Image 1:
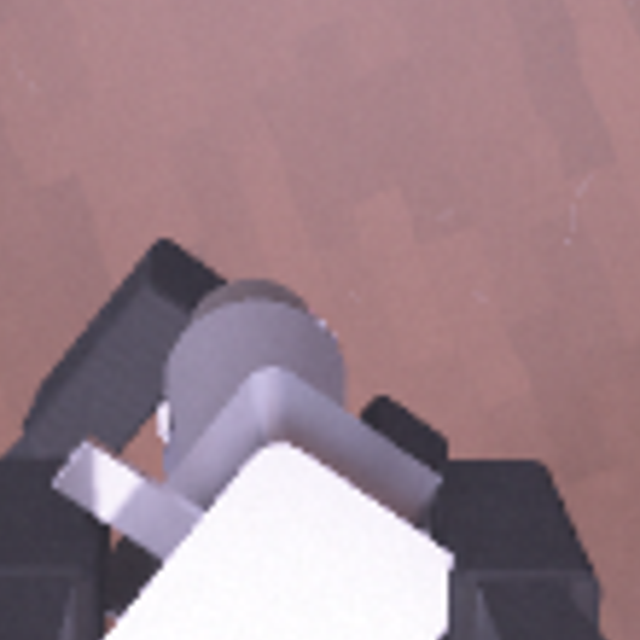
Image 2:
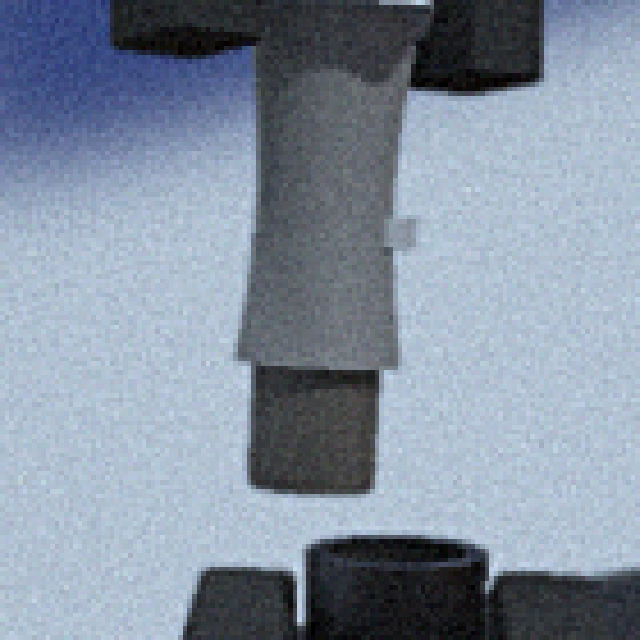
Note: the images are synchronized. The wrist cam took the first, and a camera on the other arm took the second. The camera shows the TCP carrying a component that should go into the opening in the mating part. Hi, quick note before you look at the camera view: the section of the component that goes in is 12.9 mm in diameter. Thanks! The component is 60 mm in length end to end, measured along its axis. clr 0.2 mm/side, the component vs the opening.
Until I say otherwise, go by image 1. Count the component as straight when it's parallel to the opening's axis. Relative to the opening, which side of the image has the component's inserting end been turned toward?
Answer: Left
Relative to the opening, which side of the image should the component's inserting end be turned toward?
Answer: Right
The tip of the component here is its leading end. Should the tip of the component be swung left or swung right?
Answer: It should be swung right.
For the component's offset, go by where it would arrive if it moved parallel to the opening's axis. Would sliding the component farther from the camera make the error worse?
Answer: No
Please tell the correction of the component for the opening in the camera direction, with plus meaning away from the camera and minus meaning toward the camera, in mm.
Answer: +14.5 mm
